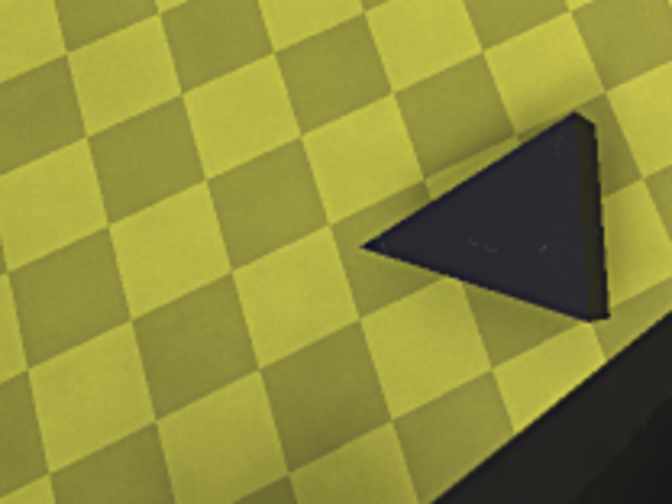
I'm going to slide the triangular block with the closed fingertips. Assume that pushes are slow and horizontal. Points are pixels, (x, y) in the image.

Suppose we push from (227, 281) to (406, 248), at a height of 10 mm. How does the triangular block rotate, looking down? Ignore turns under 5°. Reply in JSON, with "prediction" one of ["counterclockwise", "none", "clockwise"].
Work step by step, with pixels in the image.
In the image, it goes mostly right.
The center of mass is at (522, 226).
The push's line passes through the center of mass.
Pushing right, through the center of mass, slides it with almost no turn.
Answer: {"prediction": "none"}
